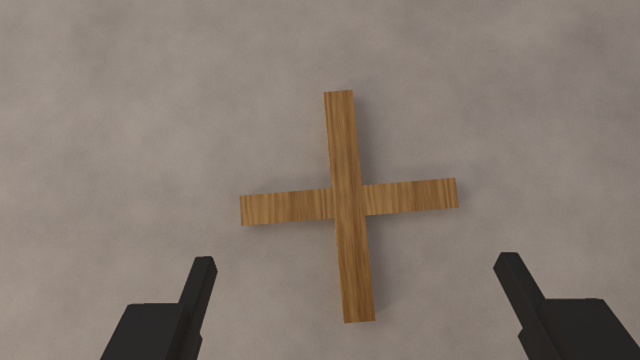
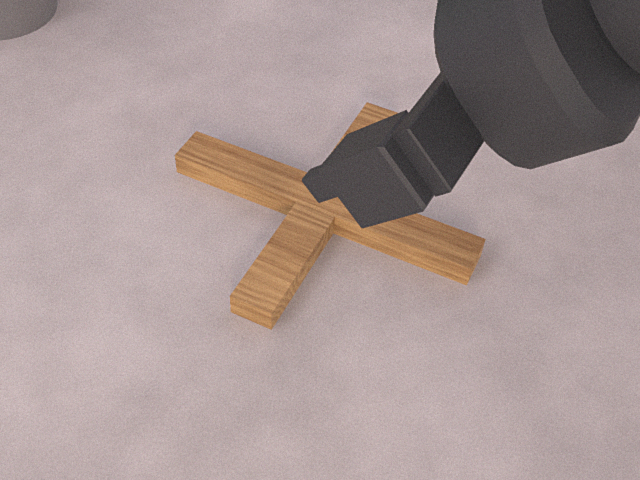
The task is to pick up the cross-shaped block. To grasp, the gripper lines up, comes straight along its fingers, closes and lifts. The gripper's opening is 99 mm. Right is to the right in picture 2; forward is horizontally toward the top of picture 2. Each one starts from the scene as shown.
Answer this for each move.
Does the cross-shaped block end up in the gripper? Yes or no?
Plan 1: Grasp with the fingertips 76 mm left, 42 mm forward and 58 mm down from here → No
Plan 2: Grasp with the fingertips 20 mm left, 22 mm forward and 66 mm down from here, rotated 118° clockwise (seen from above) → No
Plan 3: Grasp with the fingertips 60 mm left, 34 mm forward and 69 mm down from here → Yes
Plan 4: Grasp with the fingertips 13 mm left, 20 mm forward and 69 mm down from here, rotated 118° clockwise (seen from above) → No
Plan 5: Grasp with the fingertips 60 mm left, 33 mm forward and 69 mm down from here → Yes
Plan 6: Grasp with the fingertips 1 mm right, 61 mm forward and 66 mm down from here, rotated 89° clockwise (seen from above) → Yes
